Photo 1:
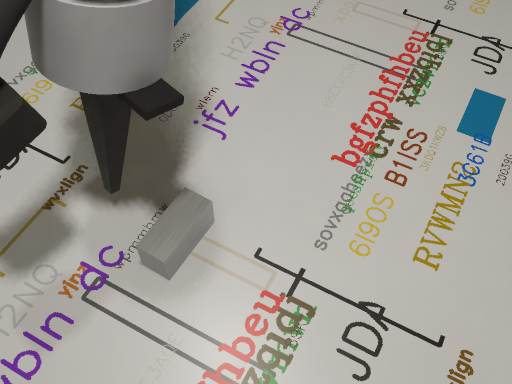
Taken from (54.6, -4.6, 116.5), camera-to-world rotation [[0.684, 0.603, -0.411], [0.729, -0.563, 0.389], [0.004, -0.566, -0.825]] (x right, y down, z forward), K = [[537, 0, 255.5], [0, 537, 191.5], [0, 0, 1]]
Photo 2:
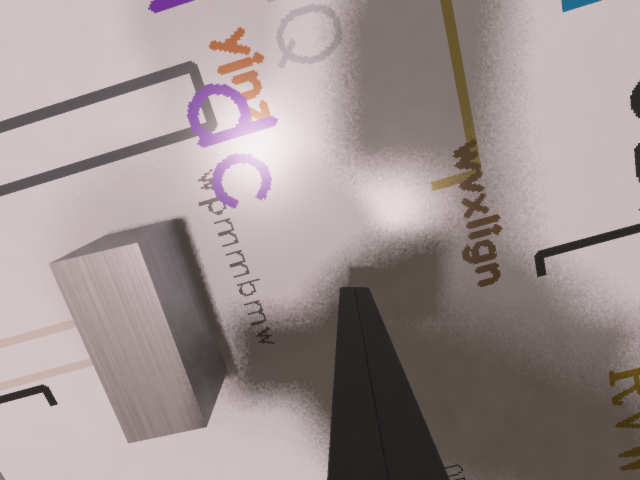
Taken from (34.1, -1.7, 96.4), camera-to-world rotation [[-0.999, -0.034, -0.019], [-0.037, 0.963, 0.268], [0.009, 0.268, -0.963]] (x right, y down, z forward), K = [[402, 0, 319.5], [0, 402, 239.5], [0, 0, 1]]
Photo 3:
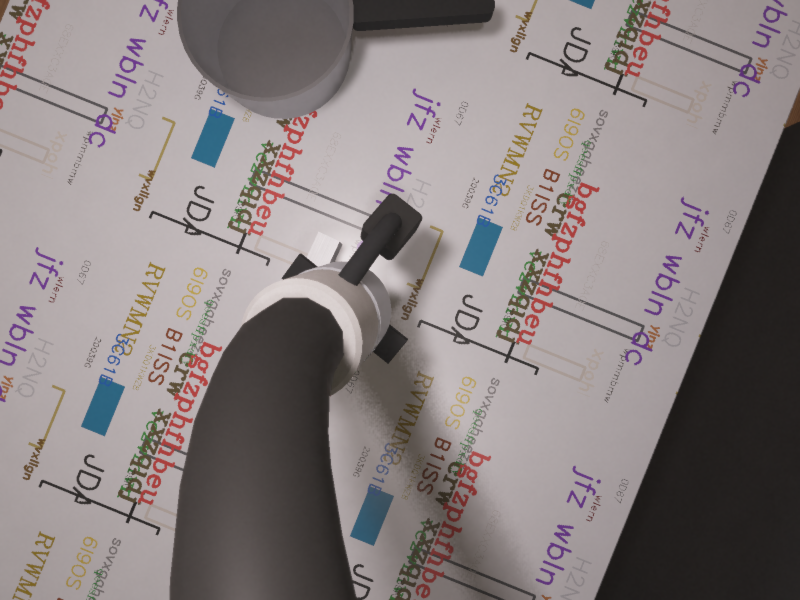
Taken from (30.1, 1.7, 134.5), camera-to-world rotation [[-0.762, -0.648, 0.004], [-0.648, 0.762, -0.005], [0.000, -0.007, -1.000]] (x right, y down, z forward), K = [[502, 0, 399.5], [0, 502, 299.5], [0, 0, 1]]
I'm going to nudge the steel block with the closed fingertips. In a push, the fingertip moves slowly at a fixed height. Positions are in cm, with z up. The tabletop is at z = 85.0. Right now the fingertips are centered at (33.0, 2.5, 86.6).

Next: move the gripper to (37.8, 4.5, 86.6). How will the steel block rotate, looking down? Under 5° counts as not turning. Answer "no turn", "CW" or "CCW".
CW

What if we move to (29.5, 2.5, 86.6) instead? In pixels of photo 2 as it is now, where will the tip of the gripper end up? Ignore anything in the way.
(486, 299)

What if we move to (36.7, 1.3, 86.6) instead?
(210, 247)
